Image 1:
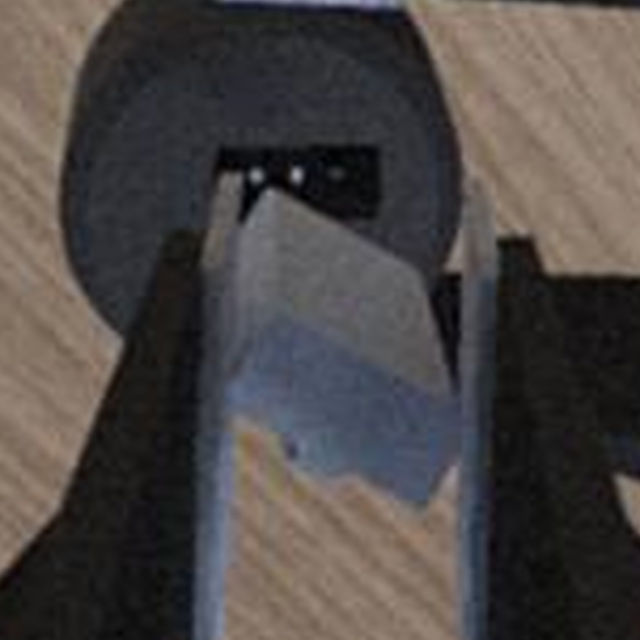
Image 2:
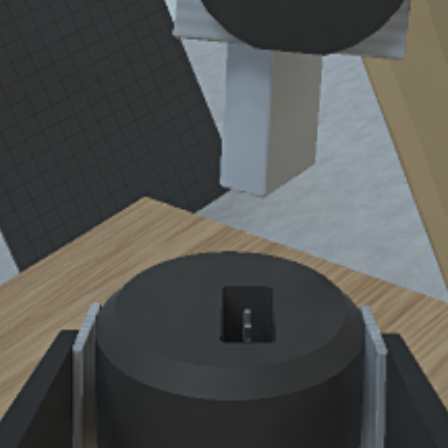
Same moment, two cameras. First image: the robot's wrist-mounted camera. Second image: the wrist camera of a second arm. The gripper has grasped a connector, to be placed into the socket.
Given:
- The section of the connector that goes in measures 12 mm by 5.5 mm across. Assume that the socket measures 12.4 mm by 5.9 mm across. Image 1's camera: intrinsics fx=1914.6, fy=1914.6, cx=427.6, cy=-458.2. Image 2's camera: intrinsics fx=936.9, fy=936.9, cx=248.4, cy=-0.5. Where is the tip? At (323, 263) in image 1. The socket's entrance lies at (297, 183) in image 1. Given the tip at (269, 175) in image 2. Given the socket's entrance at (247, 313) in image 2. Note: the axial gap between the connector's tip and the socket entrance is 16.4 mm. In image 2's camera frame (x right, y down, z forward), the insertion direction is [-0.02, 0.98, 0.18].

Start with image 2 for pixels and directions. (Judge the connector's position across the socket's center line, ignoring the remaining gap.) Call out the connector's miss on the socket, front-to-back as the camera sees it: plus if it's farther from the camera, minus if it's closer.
-1 mm
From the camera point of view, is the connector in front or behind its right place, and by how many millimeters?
In front, 1 mm
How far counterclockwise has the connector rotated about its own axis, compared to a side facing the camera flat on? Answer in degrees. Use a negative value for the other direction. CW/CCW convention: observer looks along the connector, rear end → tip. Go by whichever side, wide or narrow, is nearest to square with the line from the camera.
-27.4
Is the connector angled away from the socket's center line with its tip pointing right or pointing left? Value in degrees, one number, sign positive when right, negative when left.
-2.2
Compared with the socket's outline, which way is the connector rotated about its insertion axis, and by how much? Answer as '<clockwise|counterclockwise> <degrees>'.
clockwise 30.6
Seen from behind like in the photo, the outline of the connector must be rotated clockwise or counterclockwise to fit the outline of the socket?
counterclockwise
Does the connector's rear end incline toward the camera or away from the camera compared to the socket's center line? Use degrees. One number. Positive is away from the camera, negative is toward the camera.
-0.9
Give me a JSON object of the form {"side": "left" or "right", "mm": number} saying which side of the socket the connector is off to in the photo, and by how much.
{"side": "right", "mm": 2}
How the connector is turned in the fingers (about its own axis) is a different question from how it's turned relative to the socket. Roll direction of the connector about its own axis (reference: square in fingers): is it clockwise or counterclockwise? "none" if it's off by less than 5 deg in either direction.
Clockwise
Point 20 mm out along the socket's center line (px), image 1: (313, 320)
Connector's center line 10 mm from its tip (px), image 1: (337, 336)
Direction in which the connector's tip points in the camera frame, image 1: [-0.14, -0.07, 0.99]
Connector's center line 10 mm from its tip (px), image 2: (274, 85)
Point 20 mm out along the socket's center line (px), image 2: (251, 141)
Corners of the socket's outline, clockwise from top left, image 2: (222, 286), (272, 286), (276, 343), (220, 343)
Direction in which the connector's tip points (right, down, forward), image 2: [-0.06, 0.98, 0.19]
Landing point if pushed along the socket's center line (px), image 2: (265, 317)
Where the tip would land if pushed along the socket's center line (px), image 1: (309, 157)
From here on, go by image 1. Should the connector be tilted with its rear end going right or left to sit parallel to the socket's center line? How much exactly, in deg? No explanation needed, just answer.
1.2 deg left
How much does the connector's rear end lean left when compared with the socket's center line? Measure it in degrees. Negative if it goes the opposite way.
-1.2
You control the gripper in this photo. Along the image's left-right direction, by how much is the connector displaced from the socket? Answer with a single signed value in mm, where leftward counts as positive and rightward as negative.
-1 mm
